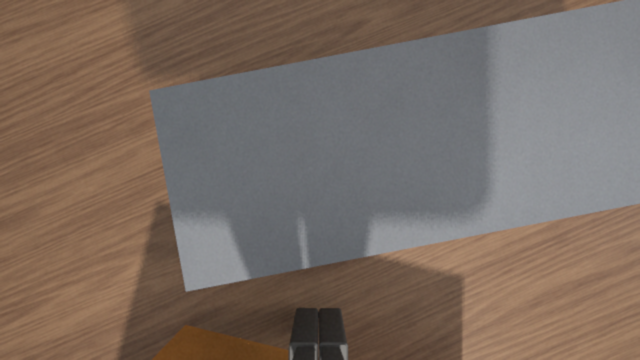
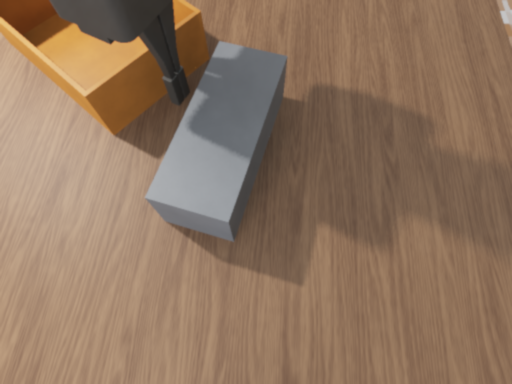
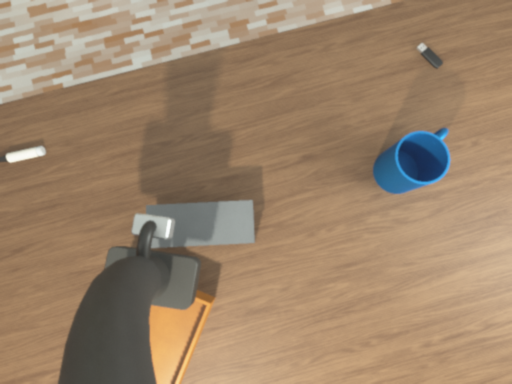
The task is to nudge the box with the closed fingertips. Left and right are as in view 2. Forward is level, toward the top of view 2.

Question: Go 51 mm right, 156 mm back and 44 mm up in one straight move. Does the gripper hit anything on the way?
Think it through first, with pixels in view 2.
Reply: Path of the gripper's tip: [180, 97] to [222, 245]
Height above the table: 5 mm to 49 mm
After 48 mm, a finger hits the box at [192, 98].
Answer: Yes.
